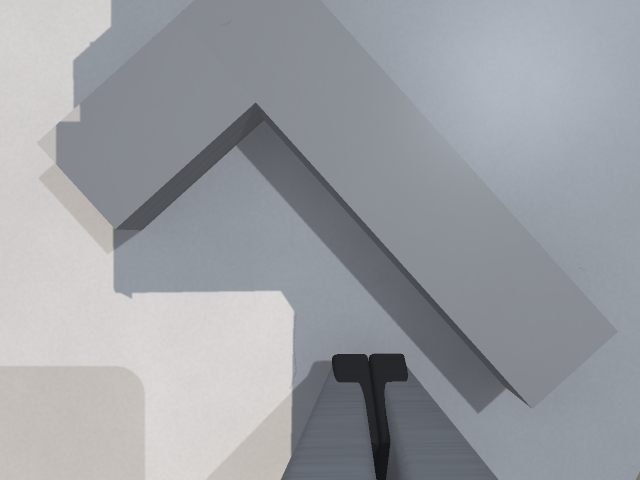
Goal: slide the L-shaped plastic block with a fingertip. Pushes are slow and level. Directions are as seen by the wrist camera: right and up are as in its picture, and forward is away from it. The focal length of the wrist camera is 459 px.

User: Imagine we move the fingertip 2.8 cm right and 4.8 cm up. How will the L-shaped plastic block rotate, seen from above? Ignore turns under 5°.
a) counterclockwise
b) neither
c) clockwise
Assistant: a
